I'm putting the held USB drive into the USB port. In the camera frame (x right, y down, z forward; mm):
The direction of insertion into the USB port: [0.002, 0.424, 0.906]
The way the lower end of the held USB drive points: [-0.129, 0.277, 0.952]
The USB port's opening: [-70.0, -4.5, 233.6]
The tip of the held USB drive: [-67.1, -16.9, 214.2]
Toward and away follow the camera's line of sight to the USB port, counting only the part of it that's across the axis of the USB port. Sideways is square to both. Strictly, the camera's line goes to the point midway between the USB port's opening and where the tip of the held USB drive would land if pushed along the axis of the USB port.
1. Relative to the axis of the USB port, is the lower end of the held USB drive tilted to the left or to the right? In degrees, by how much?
left, 1.4°
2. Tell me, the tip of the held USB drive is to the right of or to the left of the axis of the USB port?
right
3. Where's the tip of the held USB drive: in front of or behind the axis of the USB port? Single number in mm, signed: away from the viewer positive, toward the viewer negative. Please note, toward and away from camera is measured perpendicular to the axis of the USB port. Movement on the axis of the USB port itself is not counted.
0.9
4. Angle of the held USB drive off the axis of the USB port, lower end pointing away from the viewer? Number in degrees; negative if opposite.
11.6
